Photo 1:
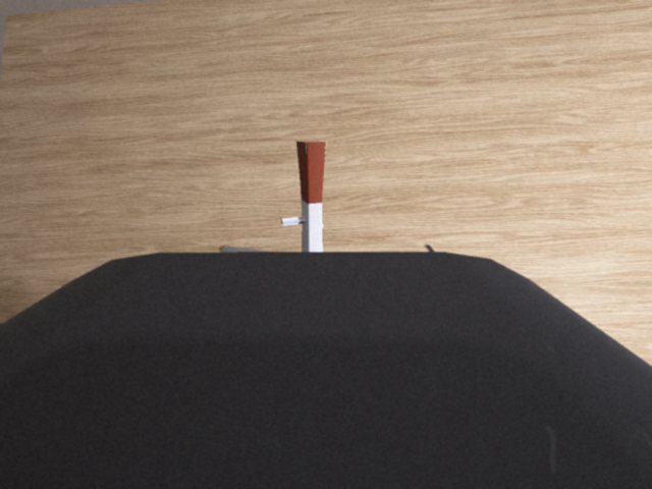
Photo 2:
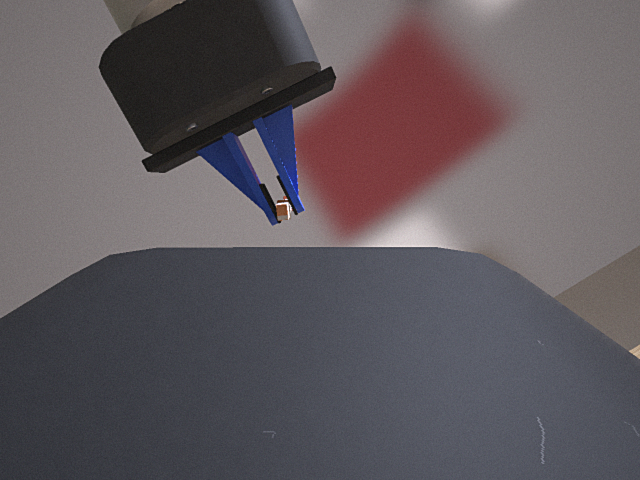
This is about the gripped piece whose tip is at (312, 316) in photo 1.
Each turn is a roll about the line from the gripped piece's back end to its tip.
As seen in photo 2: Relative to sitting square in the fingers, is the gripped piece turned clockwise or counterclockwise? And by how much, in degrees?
Clockwise, 20°
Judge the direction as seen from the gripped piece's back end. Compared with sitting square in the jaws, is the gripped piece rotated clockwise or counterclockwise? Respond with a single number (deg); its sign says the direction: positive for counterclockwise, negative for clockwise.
20
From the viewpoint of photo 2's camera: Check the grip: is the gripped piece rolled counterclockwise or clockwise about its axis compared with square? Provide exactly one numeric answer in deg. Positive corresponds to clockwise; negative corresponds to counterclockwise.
20
